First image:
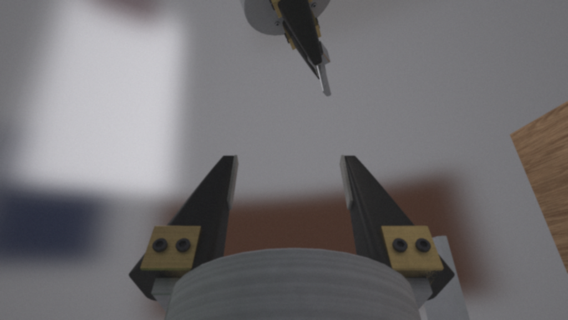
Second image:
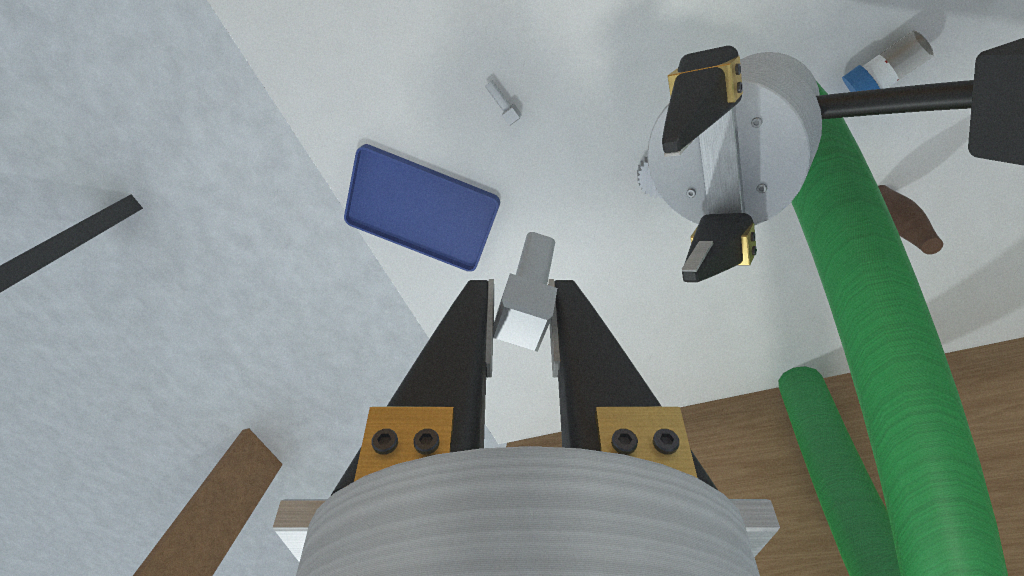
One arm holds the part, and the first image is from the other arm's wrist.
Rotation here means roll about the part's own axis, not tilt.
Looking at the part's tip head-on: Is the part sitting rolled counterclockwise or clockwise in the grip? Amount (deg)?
counterclockwise, 15°

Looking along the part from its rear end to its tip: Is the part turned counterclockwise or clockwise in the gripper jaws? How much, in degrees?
clockwise, 15°
